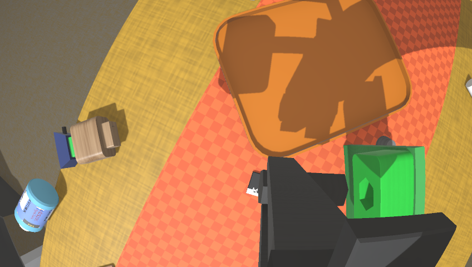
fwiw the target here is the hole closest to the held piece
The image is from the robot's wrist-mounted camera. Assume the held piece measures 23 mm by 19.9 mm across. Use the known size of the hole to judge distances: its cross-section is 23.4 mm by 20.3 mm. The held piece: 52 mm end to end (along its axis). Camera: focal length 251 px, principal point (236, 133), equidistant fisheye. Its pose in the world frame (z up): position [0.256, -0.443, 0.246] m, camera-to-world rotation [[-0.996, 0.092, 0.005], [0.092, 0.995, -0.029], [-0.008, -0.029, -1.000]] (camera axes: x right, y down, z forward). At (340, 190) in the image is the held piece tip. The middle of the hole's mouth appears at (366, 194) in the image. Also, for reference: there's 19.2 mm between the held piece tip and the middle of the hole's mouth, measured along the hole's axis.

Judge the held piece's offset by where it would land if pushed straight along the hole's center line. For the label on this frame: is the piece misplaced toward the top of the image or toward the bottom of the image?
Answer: Top
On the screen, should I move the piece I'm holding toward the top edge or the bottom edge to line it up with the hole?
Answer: bottom
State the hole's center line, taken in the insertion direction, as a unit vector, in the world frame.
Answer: [-1.00, 0.00, 0.00]
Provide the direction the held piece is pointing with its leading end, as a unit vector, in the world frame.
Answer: [-0.98, 0.17, -0.02]
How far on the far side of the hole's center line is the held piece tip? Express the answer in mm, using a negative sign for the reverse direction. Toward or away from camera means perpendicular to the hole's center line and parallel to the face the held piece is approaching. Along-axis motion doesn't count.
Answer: -1.8
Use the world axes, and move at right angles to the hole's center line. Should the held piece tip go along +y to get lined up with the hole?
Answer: Yes
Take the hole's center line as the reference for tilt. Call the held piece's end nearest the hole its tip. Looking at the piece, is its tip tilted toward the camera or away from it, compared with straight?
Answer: away
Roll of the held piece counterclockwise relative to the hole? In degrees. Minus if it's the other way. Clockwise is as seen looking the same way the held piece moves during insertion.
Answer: -18.4
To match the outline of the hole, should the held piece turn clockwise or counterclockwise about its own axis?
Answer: Counterclockwise
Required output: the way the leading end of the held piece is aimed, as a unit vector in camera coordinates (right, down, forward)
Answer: [1.00, 0.08, 0.01]
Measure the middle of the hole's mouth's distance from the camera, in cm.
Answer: 17.7 cm
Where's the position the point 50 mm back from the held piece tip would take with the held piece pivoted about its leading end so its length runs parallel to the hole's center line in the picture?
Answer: (264, 200)
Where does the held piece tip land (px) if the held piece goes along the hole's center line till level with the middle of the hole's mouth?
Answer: (366, 185)
